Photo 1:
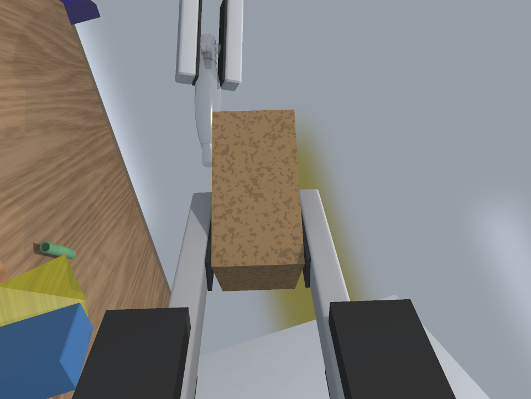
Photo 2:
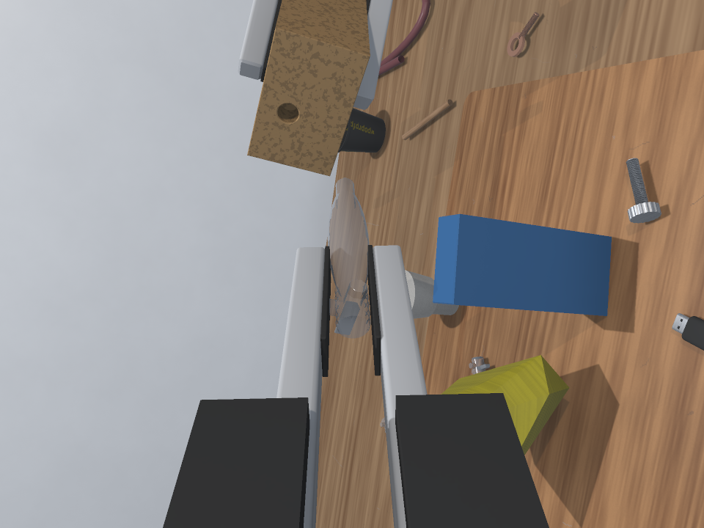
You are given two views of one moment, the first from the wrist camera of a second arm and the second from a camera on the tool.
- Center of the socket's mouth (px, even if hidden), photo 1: (266,143)
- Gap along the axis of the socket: 1.0 mm
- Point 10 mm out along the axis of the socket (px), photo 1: (265,119)
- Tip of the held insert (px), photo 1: (209,164)
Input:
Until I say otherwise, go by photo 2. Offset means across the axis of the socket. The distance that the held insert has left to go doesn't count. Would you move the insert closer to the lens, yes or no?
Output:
Yes
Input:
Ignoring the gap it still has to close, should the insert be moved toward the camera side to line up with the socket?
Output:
Yes
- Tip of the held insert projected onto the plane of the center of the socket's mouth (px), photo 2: (344,183)
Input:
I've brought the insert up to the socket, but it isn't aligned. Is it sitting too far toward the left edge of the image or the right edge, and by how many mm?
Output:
The right edge, 18.2 mm
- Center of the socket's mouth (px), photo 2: (288,113)
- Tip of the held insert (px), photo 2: (344,185)
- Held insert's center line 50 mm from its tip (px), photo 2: (351,296)
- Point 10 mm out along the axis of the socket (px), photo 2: (285,130)
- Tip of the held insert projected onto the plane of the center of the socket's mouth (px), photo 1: (209,166)
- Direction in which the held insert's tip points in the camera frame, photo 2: [-0.04, -0.65, 0.76]
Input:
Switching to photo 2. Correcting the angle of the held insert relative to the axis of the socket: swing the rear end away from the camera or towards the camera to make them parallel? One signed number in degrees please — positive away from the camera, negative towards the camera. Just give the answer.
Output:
1
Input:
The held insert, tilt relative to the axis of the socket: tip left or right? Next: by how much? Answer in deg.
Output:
Left, 2°
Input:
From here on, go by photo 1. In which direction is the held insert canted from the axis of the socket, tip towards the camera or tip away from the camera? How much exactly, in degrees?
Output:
Away, 1°
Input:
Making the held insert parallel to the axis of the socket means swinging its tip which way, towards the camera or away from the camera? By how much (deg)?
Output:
Towards, 1°
